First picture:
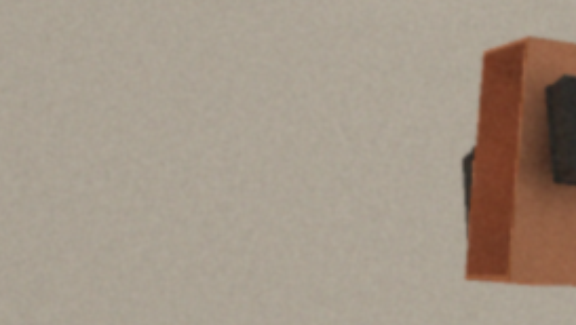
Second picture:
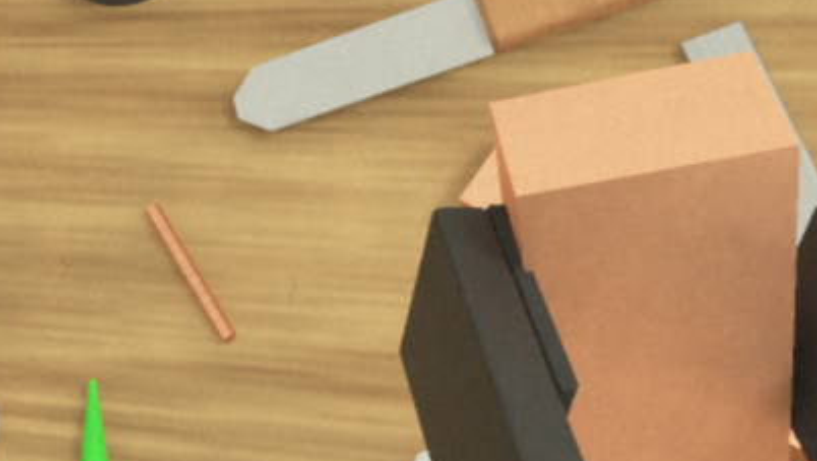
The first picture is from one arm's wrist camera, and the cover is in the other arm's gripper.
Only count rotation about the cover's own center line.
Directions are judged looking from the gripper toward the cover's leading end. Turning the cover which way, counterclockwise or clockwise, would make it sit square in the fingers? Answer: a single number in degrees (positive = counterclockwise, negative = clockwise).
-18
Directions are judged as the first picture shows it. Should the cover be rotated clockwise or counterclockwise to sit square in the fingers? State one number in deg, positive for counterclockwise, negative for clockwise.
18
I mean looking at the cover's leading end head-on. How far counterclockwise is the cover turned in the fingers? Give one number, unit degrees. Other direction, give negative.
-18
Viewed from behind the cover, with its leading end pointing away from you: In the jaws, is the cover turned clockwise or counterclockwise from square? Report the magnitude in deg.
18° counterclockwise
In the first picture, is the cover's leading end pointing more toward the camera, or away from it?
toward
